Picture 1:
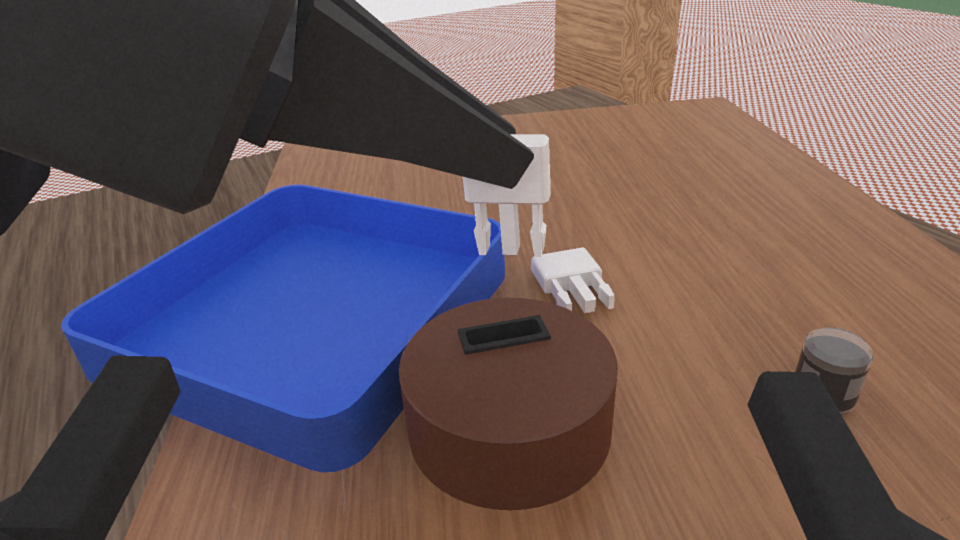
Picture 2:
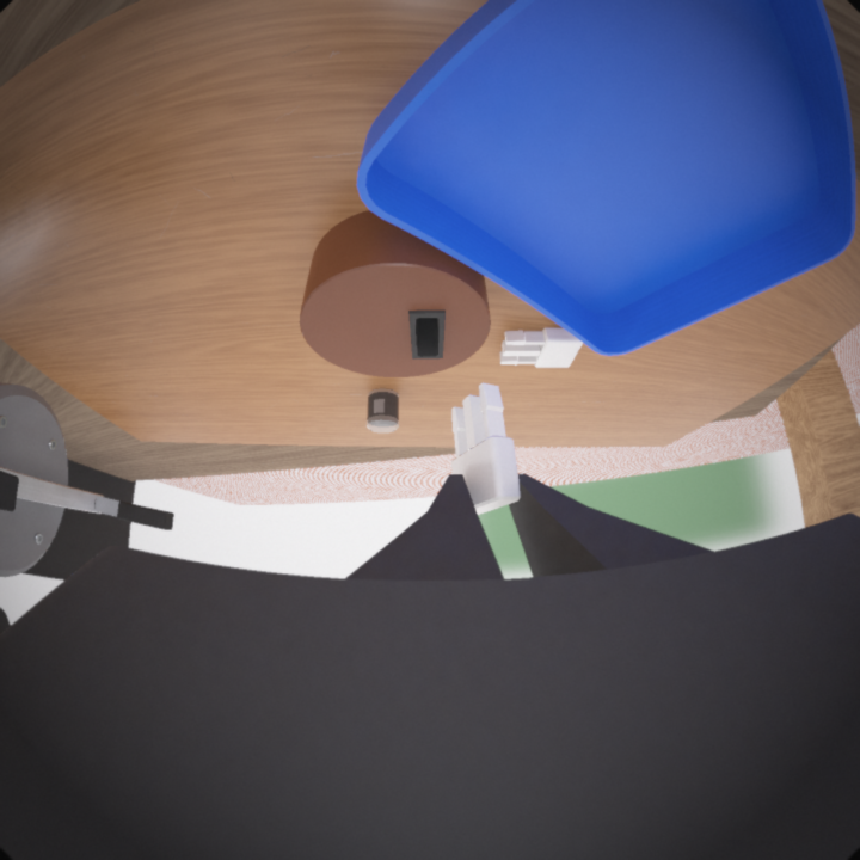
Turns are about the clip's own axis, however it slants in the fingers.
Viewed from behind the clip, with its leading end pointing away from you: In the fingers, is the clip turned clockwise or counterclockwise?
Clockwise
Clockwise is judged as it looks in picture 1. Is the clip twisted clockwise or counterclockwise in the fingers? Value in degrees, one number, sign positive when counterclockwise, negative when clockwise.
-26
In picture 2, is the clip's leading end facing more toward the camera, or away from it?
Away
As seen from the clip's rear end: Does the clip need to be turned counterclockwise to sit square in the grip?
Yes
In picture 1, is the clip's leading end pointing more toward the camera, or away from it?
Away
